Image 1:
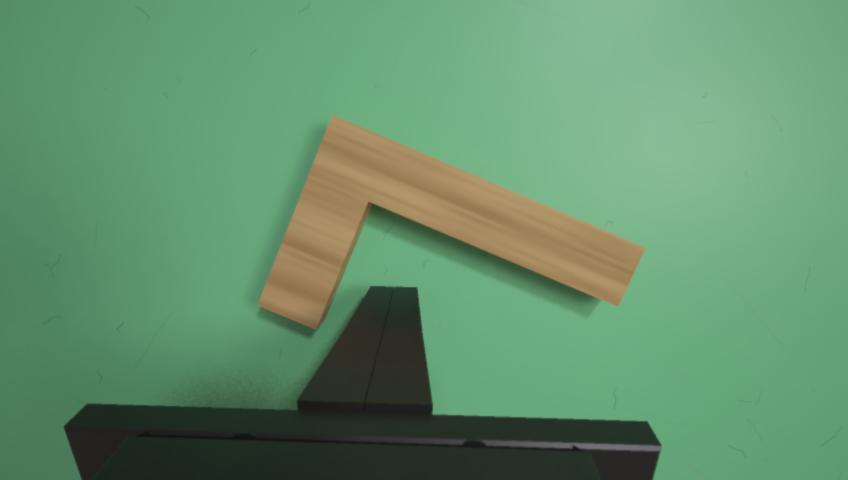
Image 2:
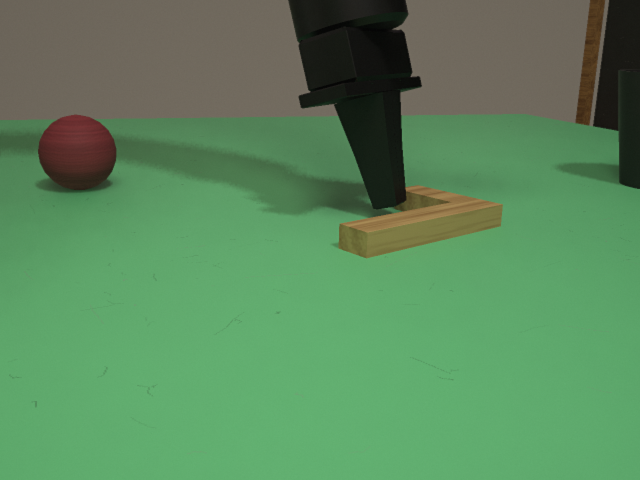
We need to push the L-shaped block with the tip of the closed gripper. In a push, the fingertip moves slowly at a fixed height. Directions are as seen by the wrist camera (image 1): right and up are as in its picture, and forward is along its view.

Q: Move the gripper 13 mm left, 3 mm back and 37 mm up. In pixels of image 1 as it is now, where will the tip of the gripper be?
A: [345, 172]

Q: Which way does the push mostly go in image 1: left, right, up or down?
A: up

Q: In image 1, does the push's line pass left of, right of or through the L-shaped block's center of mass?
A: Left of it

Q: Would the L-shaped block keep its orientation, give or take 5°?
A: No.
